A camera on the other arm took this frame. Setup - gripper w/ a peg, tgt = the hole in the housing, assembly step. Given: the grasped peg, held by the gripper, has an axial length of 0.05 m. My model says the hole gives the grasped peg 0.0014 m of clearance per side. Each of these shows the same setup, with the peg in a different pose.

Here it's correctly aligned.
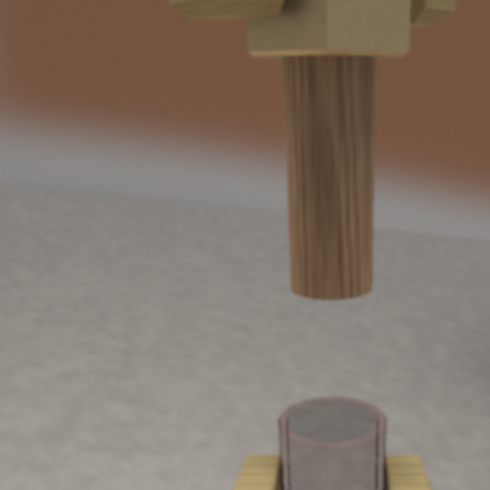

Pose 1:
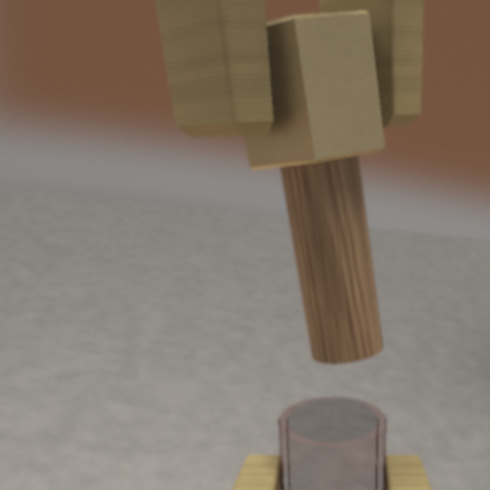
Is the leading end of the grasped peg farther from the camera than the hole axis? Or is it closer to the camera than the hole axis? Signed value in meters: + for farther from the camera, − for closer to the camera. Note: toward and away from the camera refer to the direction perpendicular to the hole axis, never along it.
0.008
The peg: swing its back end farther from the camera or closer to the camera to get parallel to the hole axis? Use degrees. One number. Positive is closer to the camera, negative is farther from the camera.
3
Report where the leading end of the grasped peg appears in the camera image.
(347, 351)
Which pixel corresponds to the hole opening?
(332, 419)
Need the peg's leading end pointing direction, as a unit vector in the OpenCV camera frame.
[0.14, 0.93, 0.35]

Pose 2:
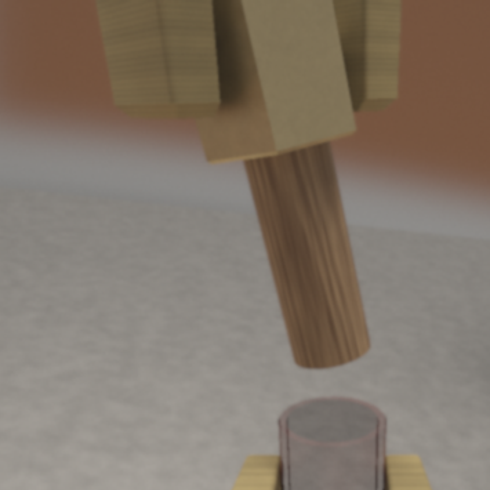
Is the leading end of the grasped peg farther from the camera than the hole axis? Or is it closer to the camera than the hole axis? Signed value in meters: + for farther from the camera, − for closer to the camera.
0.000
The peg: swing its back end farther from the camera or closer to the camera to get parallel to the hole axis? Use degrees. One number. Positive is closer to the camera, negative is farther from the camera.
-1
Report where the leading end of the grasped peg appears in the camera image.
(332, 351)
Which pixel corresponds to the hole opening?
(332, 419)
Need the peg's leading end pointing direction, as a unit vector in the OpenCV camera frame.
[0.20, 0.89, 0.41]
